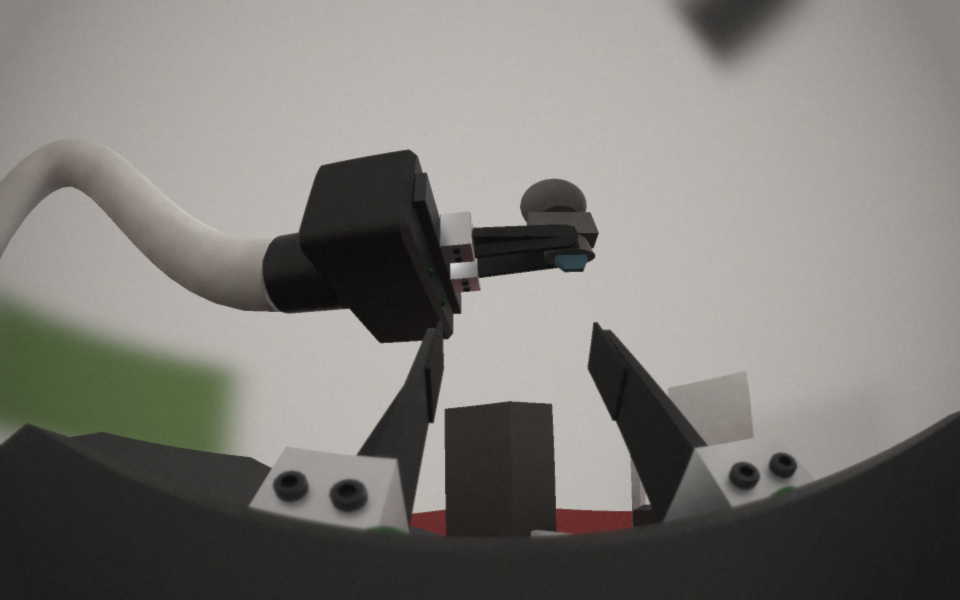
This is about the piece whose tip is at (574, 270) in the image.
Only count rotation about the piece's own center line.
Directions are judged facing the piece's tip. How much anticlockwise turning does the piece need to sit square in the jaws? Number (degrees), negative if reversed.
8

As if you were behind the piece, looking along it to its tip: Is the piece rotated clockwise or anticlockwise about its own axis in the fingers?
anticlockwise
